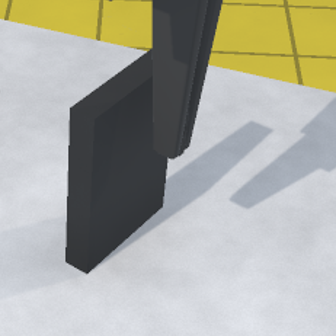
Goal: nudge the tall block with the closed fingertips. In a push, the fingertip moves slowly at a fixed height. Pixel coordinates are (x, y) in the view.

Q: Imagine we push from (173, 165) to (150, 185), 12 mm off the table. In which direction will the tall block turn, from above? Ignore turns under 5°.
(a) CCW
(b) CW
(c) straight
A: c
